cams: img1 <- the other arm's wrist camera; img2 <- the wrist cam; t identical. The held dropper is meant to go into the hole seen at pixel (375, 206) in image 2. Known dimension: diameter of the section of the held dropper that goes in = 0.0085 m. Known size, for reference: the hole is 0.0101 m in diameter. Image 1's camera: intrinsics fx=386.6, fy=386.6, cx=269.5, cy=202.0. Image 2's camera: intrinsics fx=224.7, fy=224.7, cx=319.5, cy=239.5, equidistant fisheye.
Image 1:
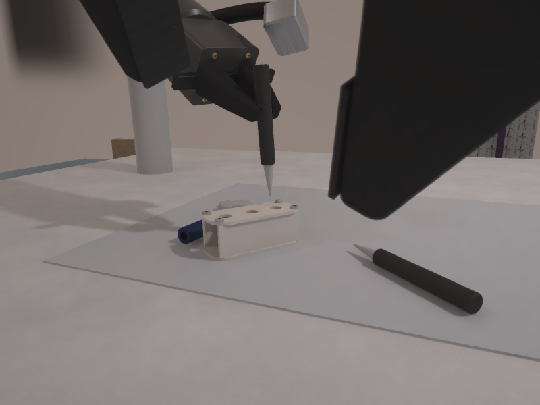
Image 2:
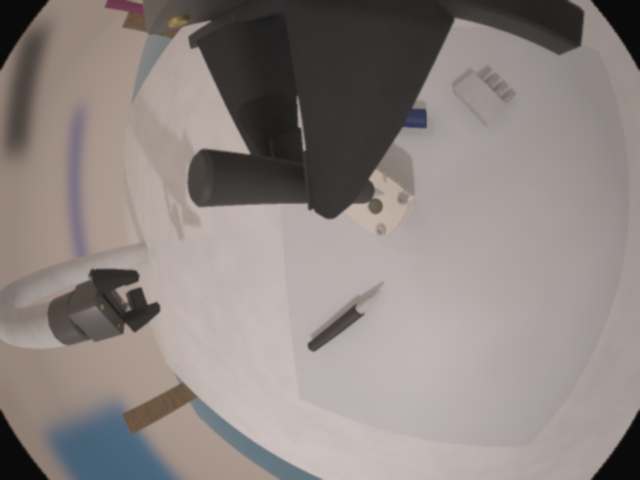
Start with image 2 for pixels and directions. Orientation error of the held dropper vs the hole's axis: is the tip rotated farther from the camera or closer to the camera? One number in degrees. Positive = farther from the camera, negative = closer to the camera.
-4.4
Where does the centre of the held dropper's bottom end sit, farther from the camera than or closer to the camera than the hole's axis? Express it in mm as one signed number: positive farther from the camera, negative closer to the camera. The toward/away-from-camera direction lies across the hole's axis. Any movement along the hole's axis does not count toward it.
-7.6
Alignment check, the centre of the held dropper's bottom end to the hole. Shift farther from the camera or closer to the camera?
Farther
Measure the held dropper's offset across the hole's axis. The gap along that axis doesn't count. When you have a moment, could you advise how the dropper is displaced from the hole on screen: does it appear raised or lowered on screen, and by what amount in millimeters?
Raised, 7.1 mm
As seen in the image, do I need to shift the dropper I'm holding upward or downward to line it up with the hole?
downward
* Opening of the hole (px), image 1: (275, 207)
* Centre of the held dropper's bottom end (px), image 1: (270, 195)
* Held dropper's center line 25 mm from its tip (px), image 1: (268, 166)
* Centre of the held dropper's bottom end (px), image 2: (383, 193)
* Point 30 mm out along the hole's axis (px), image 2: (357, 208)
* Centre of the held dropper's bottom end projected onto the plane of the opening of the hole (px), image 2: (386, 193)
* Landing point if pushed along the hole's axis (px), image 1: (270, 204)
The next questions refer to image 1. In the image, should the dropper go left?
No
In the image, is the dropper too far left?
Yes
